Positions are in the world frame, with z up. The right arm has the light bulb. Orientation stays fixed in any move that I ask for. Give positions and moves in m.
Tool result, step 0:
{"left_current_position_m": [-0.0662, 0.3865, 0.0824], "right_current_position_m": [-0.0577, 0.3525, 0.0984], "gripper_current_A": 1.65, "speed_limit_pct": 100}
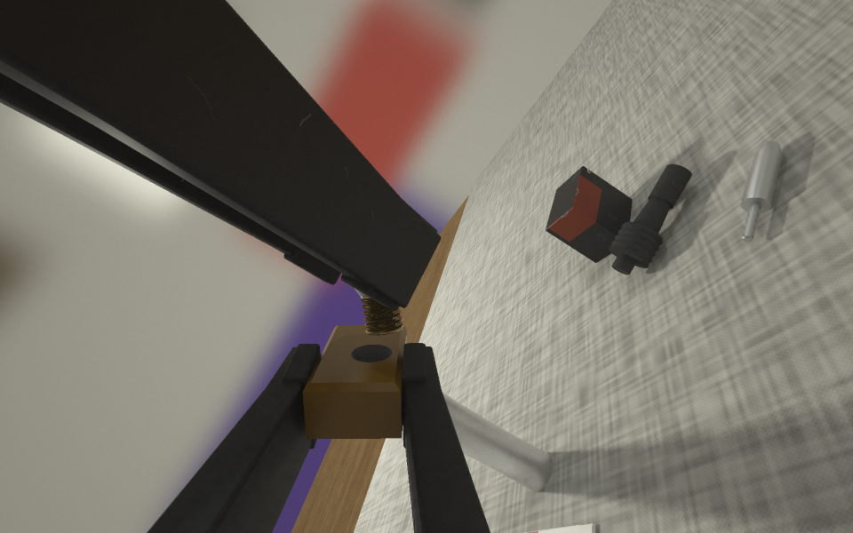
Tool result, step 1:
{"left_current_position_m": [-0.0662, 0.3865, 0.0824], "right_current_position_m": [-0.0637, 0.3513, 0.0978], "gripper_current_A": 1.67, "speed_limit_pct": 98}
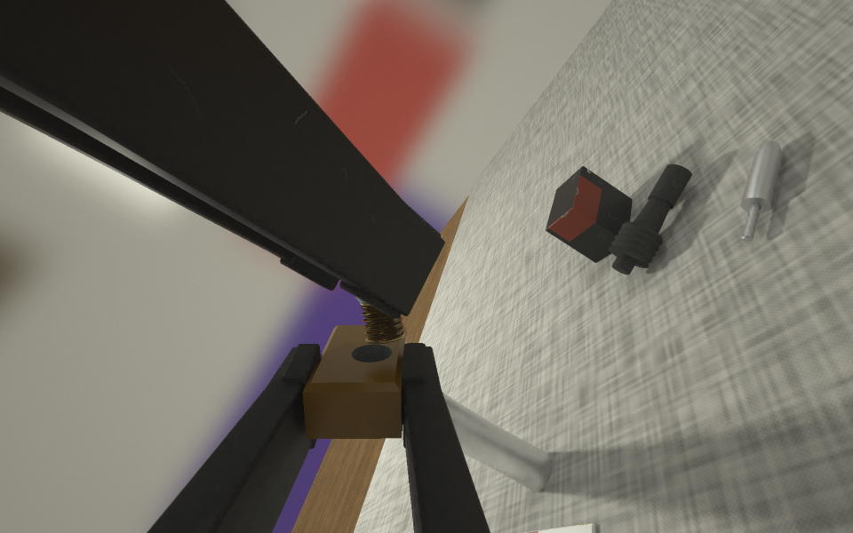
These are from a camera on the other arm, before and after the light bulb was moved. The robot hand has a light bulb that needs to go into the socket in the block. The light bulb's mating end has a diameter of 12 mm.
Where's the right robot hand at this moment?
[-0.0637, 0.3513, 0.0978]
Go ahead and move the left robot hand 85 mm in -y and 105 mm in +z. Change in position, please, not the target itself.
[0.0000, -0.0850, 0.1050]
